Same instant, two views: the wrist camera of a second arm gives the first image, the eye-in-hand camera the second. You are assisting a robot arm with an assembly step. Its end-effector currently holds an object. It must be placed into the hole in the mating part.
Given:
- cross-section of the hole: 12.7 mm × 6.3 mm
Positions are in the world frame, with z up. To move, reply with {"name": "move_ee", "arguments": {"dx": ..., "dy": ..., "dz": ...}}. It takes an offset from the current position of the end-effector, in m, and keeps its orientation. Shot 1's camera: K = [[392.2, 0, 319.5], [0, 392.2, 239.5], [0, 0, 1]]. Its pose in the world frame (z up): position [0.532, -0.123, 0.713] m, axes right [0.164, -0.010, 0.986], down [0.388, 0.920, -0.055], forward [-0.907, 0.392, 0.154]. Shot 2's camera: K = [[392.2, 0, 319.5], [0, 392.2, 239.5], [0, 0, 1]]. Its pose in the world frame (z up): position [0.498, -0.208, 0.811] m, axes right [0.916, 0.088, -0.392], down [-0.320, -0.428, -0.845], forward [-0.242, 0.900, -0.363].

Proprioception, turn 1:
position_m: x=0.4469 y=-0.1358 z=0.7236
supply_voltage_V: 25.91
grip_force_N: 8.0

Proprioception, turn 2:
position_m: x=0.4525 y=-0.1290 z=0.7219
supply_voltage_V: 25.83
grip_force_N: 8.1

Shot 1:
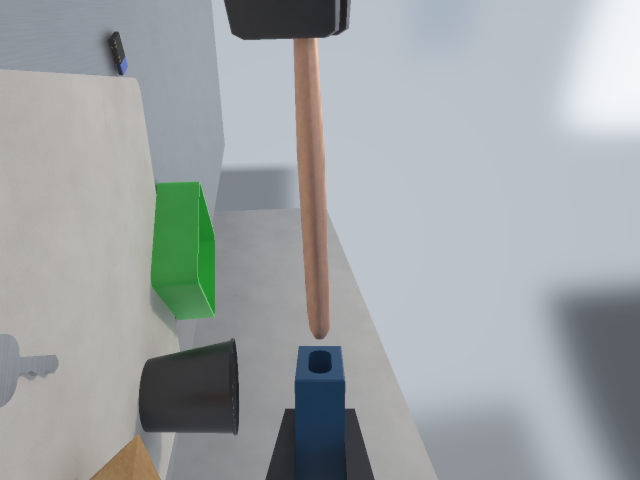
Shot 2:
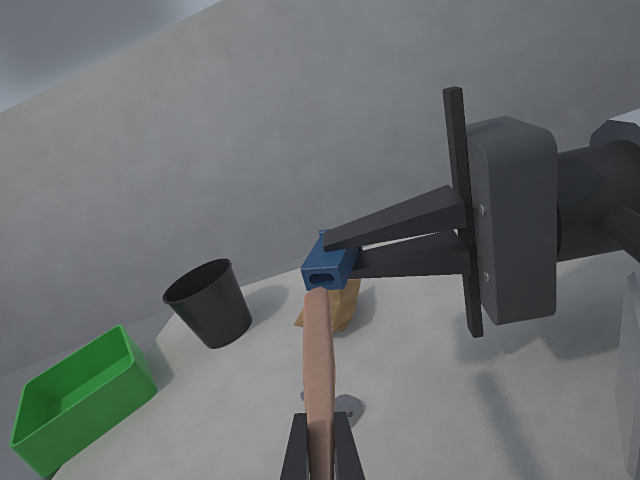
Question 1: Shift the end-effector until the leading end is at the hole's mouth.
{"name": "move_ee", "arguments": {"dx": 0.0018, "dy": 0.0088, "dz": 0.0001}}
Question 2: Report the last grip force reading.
8.1 N
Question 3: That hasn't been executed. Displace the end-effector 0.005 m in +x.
{"name": "move_ee", "arguments": {"dx": 0.0050, "dy": 0.0000, "dz": 0.0000}}
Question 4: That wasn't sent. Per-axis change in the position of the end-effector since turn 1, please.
x=0.0056 y=0.0068 z=-0.0017
